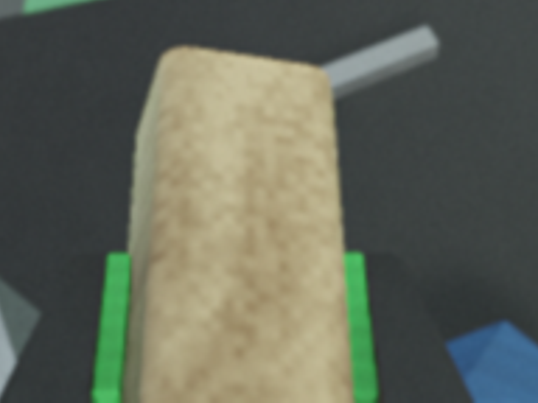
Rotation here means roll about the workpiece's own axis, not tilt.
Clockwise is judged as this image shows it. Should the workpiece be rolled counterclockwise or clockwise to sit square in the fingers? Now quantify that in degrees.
13° counterclockwise
